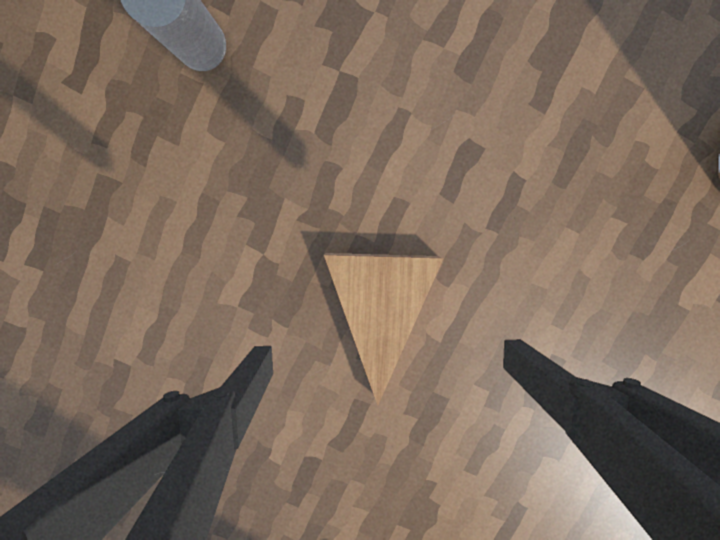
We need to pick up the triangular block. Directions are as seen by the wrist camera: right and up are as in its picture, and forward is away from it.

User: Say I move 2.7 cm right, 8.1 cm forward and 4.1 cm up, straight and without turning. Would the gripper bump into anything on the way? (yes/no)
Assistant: yes

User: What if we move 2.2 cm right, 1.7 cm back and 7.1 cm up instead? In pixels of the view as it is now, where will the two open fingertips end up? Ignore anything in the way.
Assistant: [319, 188] and [576, 184]

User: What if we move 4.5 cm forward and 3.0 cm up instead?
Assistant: [291, 287] and [472, 283]

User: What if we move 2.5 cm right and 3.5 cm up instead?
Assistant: [330, 281] and [560, 276]

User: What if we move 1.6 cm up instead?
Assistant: [272, 323] and [503, 318]
